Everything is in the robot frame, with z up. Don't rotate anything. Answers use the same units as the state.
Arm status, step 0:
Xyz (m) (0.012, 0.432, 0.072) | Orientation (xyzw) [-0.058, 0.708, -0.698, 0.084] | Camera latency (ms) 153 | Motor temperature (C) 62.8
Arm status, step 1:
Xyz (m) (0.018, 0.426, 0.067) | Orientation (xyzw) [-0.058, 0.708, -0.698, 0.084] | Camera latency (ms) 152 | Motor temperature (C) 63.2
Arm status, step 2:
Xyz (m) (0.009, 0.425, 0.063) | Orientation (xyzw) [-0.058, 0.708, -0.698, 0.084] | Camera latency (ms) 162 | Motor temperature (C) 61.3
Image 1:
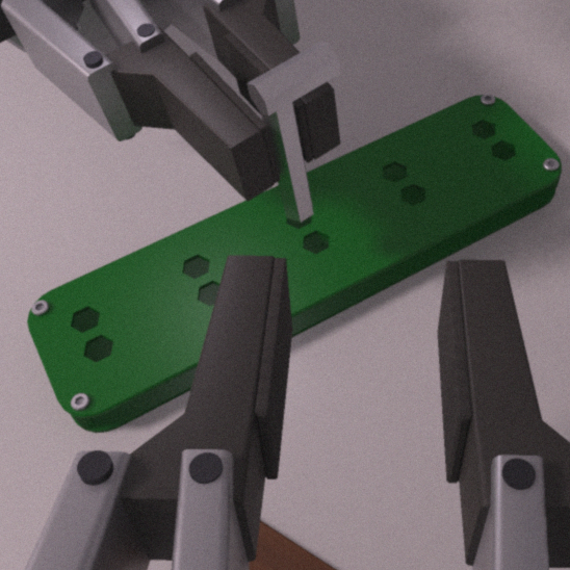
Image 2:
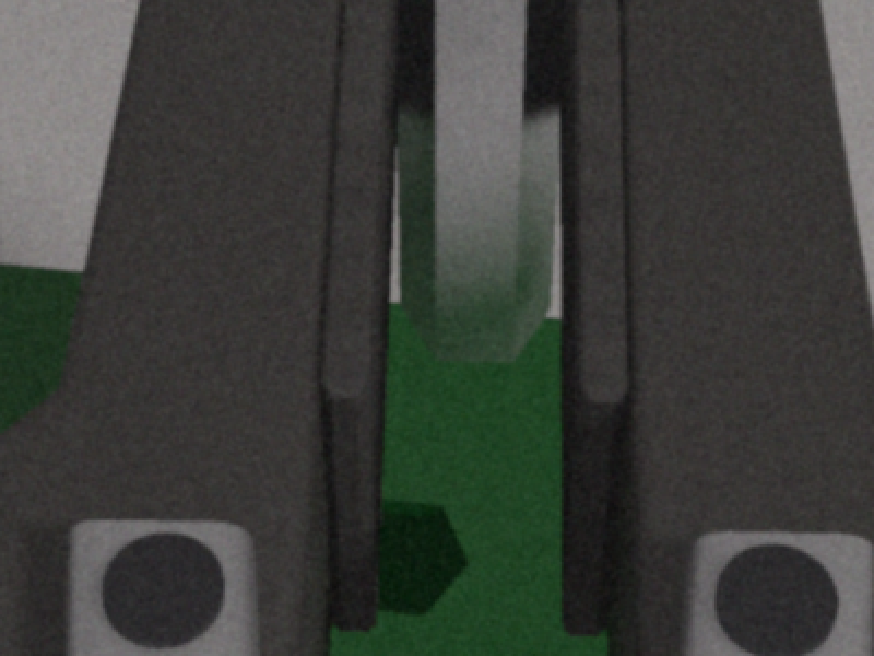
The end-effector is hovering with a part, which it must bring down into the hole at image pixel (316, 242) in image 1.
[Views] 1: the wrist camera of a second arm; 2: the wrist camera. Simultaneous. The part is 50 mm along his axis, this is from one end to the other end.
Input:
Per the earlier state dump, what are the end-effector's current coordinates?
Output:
(0.009, 0.425, 0.063)
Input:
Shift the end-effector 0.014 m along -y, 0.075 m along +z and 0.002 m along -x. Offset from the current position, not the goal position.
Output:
(-0.002, -0.014, 0.075)
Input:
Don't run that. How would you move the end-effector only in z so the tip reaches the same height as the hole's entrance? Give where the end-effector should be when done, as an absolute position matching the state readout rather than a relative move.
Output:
(0.009, 0.425, 0.040)
